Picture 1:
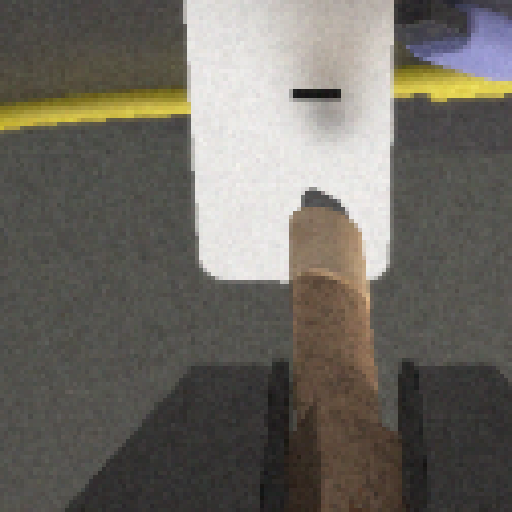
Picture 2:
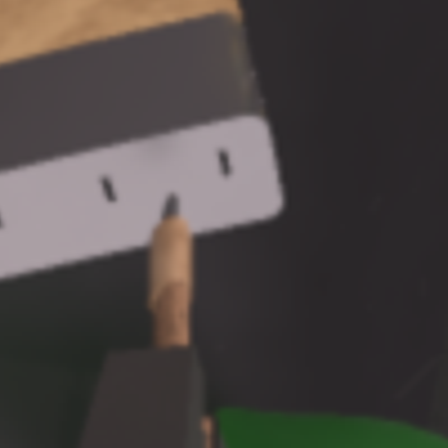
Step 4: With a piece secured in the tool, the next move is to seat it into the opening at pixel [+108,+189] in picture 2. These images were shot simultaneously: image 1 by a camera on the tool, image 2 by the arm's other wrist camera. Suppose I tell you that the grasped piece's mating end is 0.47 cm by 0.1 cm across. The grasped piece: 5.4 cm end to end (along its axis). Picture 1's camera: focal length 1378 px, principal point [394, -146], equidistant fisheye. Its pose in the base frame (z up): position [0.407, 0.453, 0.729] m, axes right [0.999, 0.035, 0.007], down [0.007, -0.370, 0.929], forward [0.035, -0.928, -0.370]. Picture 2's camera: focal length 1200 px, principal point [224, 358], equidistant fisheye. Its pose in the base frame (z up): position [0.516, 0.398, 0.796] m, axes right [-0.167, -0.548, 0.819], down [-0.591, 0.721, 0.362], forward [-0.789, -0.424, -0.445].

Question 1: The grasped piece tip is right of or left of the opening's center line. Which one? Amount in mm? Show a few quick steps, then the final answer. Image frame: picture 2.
Tip at [169, 199], opening at [108, 189]
Gap along the axis ≈ 5.5 mm
Pushed straight in, it lands at [164, 171]
Its miss has a component of 58.5 px right
Scale that way ≈ 7.33 px/mm
Offset = 58.5 / 7.33 = 8.0 mm
=> Right, 8.0 mm
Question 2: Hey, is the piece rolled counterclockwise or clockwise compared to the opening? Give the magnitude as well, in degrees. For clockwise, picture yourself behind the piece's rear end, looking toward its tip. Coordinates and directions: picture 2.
Clockwise, 30 deg
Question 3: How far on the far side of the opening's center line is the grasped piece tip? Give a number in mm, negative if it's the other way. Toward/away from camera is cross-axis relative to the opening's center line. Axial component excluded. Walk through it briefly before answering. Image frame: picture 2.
Picture 2: tip at [169, 199], opening at [108, 189]
Picture 1: tip at [323, 195], opening at [315, 94]
Let g be the gap along the axis, d the offset away from picture 2's camera, and s the offset to the right in picture 2
s ≈ 8.0 mm
In picture 2 it looks 2.2 mm out along the axis: 0.69 g + 0.73 d - 0.03 s = 2.2
In picture 1 it looks 1.2 mm across the axis (right is positive): -1.0 d - 0.09 s = 1.2
Solving: g = 5.6 mm, d = -1.9 mm
=> -1.9
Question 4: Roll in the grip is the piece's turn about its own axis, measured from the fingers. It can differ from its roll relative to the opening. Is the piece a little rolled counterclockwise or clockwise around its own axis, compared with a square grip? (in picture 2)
Clockwise
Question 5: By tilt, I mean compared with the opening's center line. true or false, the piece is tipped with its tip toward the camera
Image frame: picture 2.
false
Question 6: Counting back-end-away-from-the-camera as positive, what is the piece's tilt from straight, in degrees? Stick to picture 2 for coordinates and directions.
-2 degrees
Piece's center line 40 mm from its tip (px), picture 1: [340, 461]
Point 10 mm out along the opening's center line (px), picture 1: [312, 149]
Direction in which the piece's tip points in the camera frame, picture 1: [-0.08, -0.26, 0.96]
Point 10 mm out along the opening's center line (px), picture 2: [113, 241]
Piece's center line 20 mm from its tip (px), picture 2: [170, 311]
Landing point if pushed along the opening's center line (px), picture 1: [324, 164]
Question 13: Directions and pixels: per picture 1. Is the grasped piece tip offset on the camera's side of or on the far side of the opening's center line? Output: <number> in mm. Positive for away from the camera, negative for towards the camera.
8.1
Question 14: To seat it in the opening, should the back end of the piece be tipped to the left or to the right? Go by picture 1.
left
